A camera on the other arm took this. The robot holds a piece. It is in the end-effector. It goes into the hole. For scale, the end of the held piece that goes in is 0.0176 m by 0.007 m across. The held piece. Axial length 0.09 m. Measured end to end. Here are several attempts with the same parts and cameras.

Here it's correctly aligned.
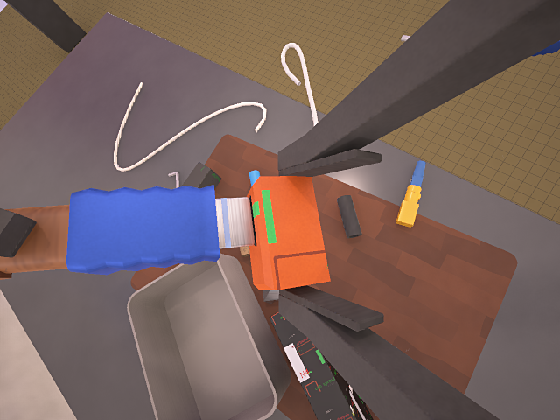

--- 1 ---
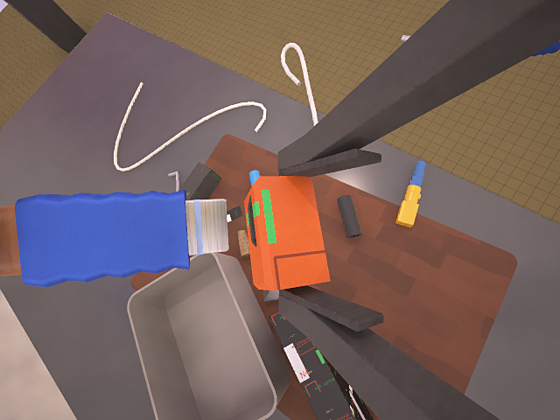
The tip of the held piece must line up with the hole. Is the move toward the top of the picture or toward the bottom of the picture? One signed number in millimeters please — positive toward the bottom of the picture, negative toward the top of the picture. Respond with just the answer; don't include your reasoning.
0.0
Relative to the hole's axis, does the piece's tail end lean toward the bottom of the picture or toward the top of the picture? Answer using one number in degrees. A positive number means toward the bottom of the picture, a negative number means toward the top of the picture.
0
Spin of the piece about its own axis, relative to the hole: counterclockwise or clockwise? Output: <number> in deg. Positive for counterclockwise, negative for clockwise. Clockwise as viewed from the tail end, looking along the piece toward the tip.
-18
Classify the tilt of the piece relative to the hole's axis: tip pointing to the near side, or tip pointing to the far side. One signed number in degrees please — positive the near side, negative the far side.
0
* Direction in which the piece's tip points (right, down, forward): [0.95, -0.06, 0.32]

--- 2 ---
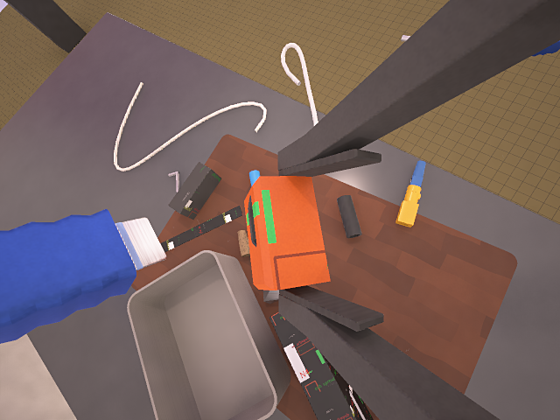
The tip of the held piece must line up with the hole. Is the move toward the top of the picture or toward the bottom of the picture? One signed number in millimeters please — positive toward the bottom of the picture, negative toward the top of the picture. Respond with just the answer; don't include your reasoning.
-3.9
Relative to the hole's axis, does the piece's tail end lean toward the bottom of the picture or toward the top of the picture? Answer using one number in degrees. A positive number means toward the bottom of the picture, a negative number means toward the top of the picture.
11
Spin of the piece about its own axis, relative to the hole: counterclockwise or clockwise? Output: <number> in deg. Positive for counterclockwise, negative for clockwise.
13
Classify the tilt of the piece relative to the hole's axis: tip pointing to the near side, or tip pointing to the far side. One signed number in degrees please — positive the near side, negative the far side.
-31
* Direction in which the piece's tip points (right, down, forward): [0.62, -0.21, 0.76]

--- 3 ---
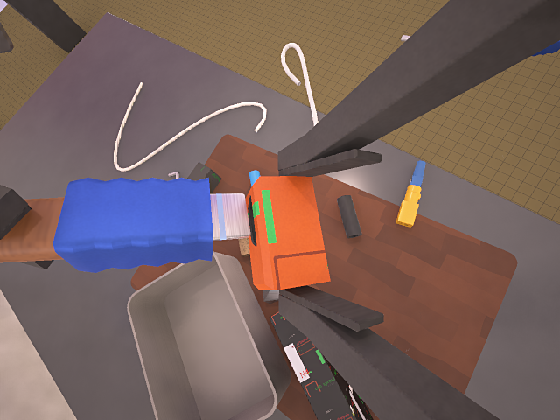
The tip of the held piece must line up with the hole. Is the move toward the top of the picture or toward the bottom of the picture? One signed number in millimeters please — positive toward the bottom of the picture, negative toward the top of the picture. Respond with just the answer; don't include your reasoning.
1.7
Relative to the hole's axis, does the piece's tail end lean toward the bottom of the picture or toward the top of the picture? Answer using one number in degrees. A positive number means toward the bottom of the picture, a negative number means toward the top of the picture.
-1
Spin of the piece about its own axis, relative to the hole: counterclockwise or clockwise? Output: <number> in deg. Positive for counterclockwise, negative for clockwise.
16
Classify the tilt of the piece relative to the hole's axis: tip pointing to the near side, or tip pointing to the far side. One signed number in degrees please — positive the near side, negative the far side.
0
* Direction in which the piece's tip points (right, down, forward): [0.95, -0.04, 0.31]

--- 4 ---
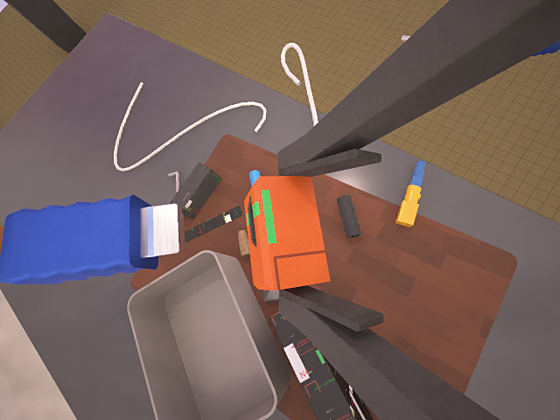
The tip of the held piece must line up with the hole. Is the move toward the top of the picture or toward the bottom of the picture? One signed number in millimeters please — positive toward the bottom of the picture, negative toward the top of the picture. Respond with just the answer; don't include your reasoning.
-0.4
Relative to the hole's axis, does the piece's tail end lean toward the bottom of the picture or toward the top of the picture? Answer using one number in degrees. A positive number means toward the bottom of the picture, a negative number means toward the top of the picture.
4
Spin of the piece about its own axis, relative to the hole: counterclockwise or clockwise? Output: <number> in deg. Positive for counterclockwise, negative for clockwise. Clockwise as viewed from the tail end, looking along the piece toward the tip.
2
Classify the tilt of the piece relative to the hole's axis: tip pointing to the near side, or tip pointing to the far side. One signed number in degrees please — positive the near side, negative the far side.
15
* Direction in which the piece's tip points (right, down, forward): [0.99, -0.13, 0.07]

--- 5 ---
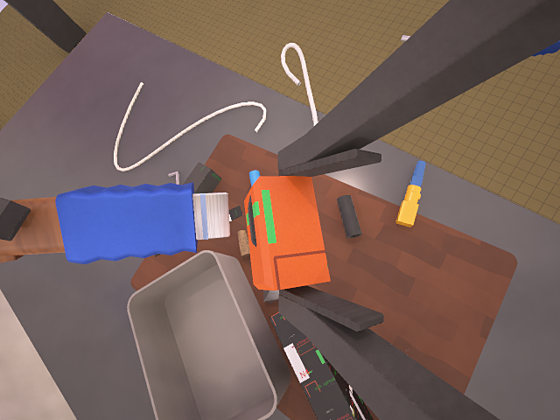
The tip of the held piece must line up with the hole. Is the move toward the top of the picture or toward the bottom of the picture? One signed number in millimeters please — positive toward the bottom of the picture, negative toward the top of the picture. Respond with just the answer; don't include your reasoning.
4.0
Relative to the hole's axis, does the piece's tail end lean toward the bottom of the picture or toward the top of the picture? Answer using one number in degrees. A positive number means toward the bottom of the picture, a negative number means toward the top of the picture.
0
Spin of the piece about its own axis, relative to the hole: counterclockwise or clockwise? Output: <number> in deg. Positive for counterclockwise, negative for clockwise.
-27
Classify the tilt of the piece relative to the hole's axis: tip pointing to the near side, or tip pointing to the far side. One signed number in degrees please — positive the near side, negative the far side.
3
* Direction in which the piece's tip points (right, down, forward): [0.96, -0.06, 0.27]

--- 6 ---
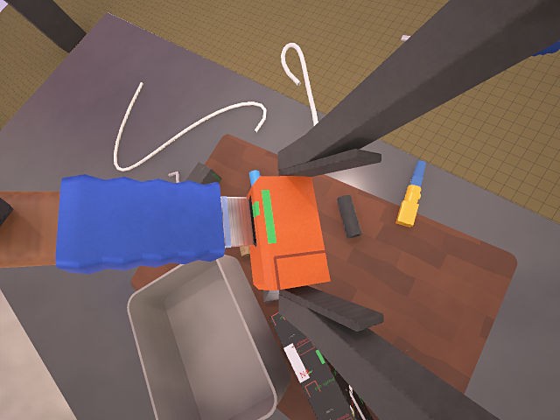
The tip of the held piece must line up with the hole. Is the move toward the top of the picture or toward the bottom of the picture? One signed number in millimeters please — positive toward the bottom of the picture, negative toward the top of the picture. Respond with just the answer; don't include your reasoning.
0.0
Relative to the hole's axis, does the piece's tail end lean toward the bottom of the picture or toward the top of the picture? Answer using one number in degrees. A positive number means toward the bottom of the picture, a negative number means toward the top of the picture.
-3
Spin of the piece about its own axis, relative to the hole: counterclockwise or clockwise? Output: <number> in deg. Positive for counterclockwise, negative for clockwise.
0
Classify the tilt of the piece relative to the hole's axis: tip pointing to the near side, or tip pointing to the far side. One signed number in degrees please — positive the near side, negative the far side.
-12
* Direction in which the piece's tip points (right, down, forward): [0.86, 0.00, 0.50]

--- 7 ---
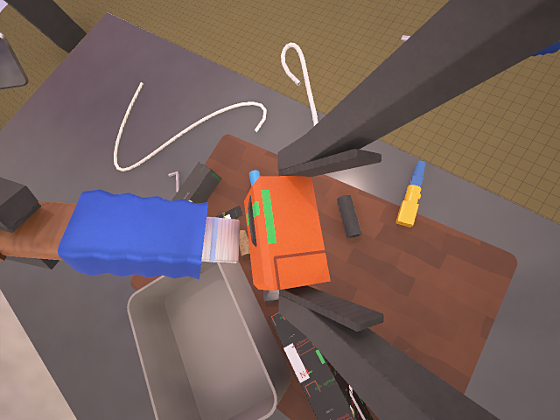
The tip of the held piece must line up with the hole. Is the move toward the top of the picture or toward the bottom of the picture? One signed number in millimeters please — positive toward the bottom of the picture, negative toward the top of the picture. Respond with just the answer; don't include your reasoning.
-7.4
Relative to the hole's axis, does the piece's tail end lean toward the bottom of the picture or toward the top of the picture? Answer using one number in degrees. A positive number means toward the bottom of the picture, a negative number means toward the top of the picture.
-10
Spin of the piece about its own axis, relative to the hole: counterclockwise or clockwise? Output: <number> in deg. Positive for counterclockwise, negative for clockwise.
15
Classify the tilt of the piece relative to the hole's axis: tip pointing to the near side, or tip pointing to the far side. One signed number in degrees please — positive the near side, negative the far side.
2
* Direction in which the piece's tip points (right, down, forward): [0.96, 0.11, 0.27]
